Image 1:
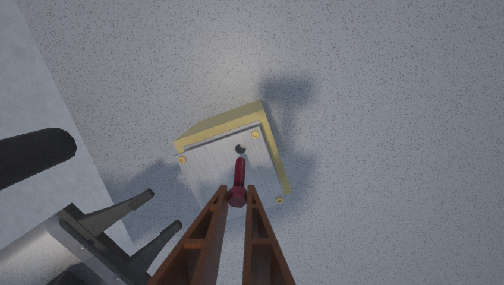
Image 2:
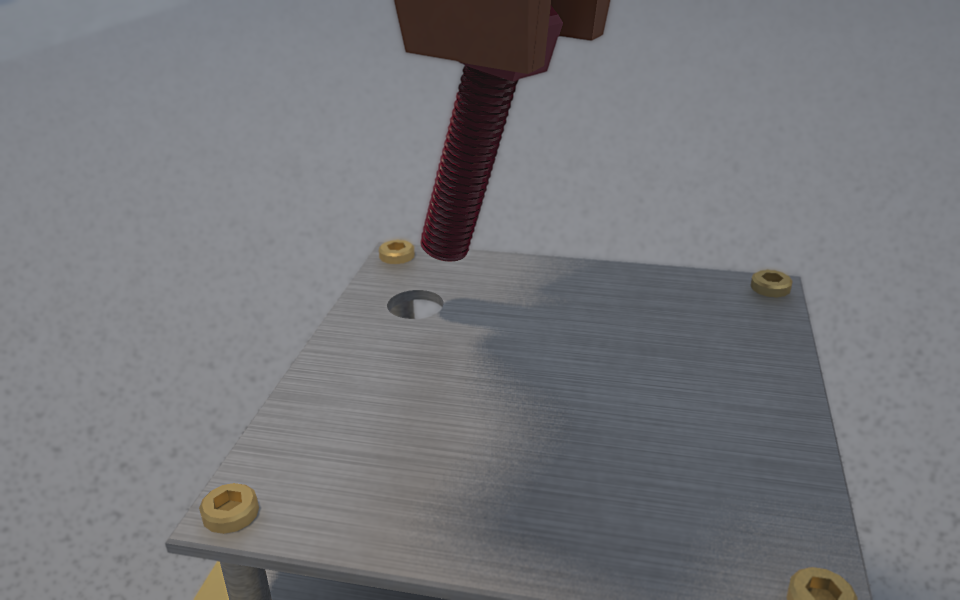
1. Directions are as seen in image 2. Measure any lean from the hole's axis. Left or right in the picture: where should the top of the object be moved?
Left
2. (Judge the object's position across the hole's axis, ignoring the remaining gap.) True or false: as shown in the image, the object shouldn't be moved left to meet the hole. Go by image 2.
False
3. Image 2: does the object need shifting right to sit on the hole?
no
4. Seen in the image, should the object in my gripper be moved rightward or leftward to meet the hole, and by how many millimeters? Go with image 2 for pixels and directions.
Leftward, 5.1 mm
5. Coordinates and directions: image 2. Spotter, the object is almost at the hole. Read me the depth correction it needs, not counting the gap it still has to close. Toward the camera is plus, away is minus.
-2.8 mm
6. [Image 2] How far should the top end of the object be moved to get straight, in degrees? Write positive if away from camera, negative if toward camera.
+11°
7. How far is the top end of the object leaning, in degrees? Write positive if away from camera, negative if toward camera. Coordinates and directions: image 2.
-11°
